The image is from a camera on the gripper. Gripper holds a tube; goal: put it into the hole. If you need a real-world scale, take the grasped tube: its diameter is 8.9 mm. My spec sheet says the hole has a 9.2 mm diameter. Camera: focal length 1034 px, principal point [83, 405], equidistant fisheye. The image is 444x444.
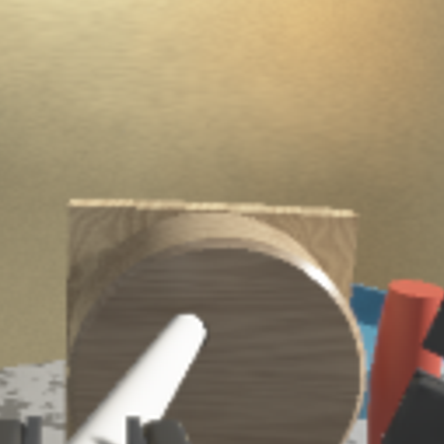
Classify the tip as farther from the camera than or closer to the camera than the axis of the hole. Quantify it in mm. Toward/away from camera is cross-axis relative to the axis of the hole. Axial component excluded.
4.2 mm closer

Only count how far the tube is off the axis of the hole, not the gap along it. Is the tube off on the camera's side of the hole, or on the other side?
the camera's side

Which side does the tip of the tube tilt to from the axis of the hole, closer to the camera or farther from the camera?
Farther

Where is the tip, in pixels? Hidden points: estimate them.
[185, 332]

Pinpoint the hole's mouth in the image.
[190, 334]

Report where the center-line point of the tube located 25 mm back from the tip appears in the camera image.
[174, 348]

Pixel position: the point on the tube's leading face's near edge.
[181, 314]

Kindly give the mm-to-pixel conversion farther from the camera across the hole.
3.8

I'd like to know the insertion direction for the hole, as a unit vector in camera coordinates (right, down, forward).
[0.00, -0.40, 0.92]

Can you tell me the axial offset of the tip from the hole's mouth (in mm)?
8.8

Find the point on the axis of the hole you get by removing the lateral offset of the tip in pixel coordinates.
[194, 347]

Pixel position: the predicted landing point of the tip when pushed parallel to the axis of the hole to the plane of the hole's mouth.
[182, 320]

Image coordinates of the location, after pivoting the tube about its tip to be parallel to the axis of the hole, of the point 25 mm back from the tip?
[196, 371]
